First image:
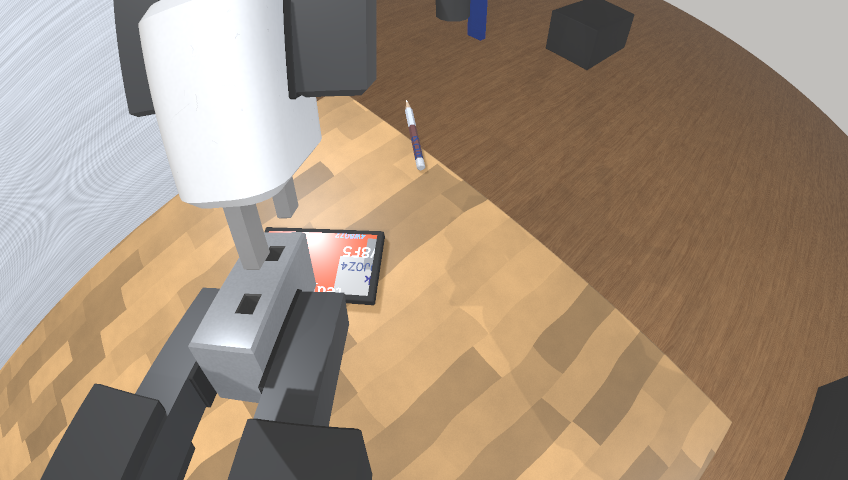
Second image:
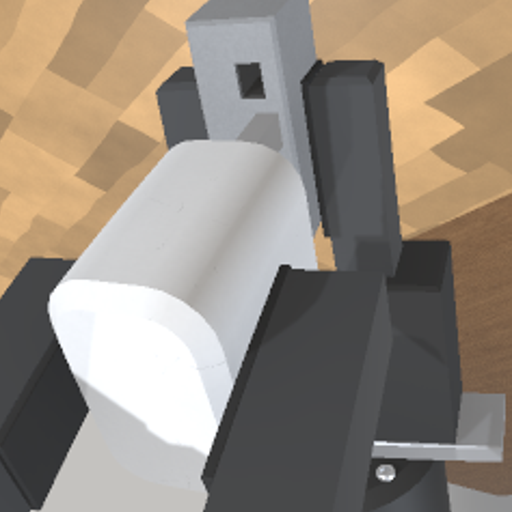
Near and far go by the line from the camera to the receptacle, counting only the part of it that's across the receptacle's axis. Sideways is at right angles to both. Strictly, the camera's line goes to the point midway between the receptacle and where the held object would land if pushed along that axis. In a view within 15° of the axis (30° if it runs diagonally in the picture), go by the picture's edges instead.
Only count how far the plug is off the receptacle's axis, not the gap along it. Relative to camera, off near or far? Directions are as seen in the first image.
Near
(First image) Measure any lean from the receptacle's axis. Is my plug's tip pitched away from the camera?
No.
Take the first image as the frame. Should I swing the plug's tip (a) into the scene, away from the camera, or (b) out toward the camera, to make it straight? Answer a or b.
a
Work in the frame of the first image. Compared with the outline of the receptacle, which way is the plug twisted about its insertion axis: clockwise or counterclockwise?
It's twisted clockwise.
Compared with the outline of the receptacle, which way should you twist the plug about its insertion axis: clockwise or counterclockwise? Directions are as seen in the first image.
Twist it counterclockwise.
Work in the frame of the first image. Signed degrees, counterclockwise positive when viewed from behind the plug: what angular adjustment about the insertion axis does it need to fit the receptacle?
+2
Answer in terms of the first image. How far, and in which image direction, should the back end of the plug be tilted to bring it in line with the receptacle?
2° to the right
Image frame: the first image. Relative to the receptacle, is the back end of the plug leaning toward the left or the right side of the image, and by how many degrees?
Toward the left side, 2 degrees
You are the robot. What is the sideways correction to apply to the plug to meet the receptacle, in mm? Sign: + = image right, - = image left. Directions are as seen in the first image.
-6 mm
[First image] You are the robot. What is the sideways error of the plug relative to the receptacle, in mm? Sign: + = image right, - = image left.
+6 mm
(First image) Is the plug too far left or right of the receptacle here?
right
